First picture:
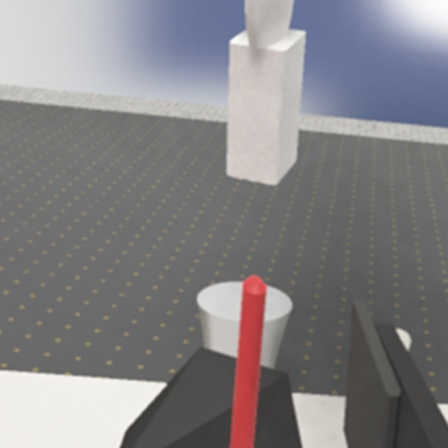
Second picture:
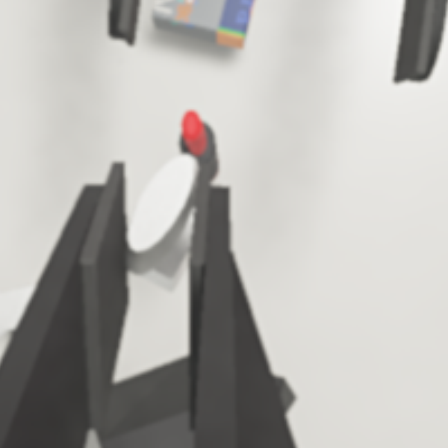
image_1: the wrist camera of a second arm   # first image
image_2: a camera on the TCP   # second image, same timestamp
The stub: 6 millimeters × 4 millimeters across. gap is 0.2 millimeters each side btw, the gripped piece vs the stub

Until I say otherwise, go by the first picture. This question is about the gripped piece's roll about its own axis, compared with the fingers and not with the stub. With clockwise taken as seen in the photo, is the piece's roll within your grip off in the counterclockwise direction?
No
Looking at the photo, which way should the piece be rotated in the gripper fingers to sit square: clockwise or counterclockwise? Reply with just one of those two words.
counterclockwise
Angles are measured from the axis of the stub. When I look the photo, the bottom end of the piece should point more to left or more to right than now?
left
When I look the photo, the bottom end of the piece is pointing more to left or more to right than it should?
right
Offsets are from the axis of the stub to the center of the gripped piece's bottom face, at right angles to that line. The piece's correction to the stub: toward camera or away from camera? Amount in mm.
Toward camera, 23.8 mm.
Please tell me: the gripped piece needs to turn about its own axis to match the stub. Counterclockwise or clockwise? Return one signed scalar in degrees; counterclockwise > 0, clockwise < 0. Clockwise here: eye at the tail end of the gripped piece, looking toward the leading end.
28
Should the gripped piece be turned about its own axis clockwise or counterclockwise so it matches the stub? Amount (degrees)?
counterclockwise, 28°
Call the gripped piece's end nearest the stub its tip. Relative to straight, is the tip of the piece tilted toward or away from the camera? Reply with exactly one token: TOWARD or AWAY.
AWAY
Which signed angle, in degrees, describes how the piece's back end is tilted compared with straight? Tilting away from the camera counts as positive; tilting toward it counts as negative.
-9°
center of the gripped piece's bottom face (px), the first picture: [261, 168]
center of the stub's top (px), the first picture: [255, 280]
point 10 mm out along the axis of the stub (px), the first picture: [259, 222]
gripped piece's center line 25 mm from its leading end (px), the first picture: [268, 29]
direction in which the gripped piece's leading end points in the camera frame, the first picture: [-0.03, 0.82, 0.58]
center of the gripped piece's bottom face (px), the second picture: [164, 251]
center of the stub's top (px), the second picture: [191, 124]
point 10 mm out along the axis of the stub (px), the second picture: [188, 118]
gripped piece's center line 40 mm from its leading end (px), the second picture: [161, 212]
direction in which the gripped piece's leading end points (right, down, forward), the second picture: [-0.07, 0.20, 0.98]
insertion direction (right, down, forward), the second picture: [-0.02, 0.05, 1.00]
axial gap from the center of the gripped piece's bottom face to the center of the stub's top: 12.0 mm
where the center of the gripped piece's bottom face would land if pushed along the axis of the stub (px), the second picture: [169, 249]
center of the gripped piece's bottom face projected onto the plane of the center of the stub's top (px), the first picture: [256, 230]
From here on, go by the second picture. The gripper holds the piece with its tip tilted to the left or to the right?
The tip is tilted to the left.
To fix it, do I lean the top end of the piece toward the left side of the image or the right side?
Left side
